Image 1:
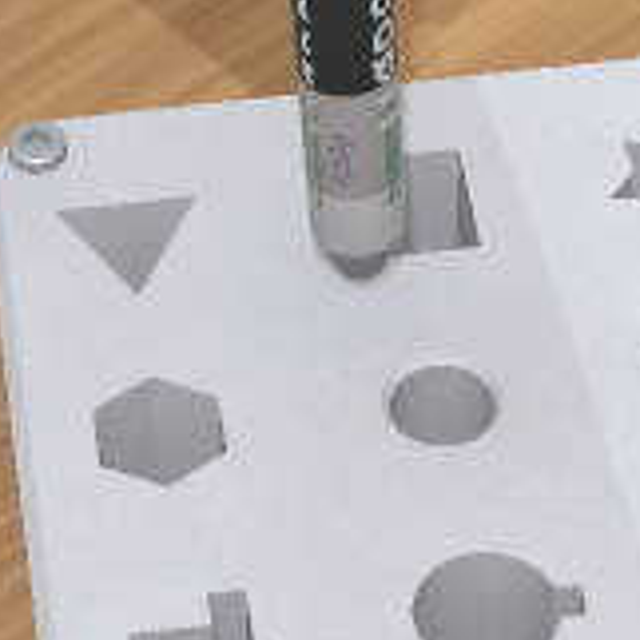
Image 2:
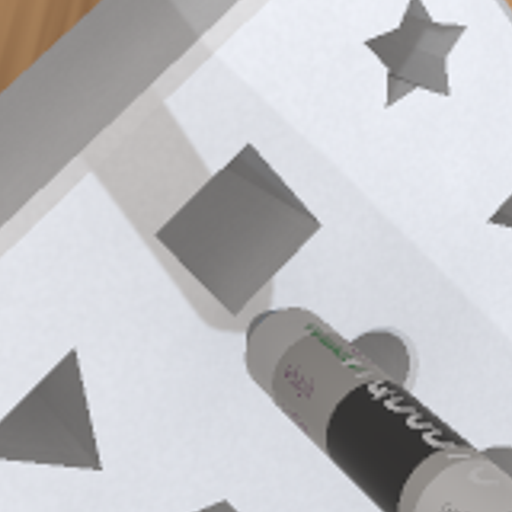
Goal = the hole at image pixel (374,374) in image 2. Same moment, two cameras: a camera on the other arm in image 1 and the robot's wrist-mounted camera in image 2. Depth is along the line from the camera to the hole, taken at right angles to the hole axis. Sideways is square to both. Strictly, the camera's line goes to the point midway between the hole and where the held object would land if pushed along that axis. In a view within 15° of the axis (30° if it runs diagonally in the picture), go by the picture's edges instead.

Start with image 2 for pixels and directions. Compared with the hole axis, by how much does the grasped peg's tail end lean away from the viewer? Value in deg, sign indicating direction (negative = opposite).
-2.2
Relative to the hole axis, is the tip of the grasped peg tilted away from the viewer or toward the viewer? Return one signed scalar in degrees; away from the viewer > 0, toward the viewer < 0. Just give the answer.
2.2
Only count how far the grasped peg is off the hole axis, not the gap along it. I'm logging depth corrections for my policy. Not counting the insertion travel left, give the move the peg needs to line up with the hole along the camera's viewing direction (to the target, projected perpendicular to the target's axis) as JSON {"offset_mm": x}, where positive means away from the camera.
{"offset_mm": 15.7}
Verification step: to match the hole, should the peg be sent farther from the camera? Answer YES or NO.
YES
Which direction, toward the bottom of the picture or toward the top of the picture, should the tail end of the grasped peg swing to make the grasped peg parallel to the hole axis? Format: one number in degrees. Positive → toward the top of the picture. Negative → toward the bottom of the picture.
2.5
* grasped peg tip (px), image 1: (361, 262)
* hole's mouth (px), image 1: (442, 399)
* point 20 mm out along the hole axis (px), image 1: (447, 240)
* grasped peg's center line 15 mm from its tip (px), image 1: (352, 139)
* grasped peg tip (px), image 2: (267, 331)
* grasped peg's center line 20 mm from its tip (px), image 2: (353, 410)
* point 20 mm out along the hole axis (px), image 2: (476, 448)
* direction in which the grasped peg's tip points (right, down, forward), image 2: [-0.51, -0.24, 0.83]
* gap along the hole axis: 2.3 mm
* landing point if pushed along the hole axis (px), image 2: (257, 323)
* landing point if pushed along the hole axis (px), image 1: (361, 280)
